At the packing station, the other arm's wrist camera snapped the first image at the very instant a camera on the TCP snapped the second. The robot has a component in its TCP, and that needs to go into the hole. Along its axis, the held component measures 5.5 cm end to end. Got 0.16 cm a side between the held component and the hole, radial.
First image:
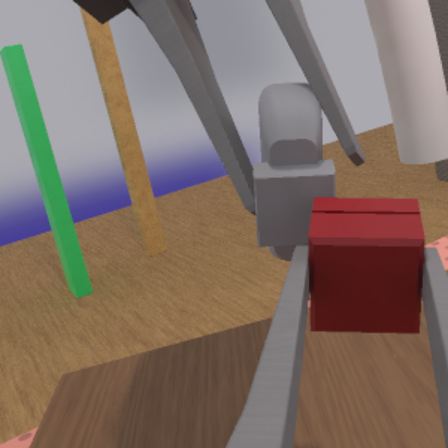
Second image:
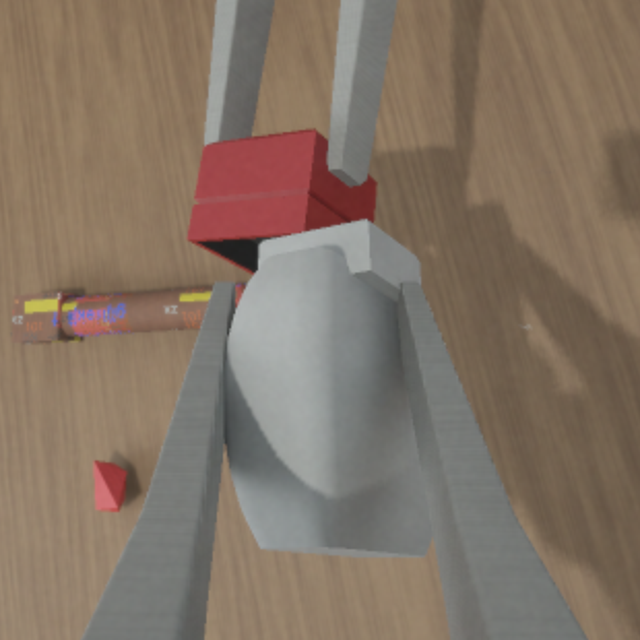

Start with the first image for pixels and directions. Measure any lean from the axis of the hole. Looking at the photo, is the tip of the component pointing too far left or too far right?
It's pointing too far right.

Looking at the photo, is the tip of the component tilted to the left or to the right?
To the right.

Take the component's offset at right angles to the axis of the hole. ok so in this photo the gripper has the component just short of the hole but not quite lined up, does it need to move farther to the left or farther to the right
farther to the right

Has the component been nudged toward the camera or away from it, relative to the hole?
Toward it
